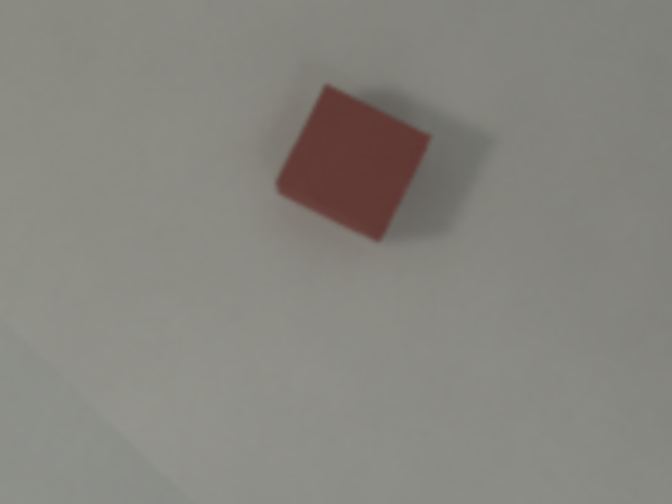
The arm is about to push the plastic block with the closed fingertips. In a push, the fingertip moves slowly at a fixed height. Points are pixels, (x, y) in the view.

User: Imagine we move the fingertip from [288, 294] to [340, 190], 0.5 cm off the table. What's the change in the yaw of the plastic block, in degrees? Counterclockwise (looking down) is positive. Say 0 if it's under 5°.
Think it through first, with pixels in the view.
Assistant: In the view, it goes mostly up.
The center of mass is at [352, 165].
The push's line passes through the center of mass.
Pushing up, through the center of mass, slides it with almost no turn.
Answer: 0
